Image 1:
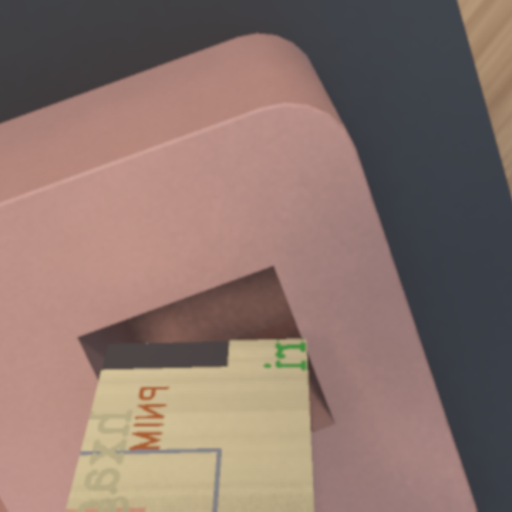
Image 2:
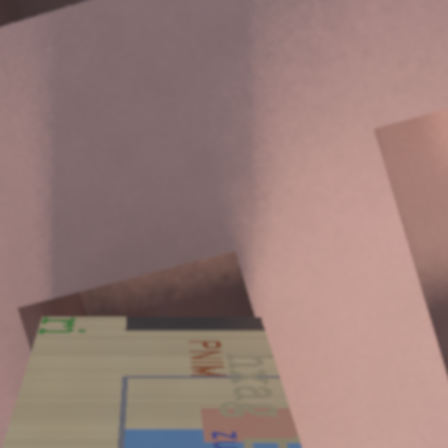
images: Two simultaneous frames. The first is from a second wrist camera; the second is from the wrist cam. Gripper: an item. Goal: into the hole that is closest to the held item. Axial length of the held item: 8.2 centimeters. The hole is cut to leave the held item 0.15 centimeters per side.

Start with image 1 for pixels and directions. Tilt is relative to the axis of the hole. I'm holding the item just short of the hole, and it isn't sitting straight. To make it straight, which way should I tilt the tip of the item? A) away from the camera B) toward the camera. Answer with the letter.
A
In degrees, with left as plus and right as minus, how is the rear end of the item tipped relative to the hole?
+7.6°
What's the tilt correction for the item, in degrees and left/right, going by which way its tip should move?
7.6° left
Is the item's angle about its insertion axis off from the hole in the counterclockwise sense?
No.
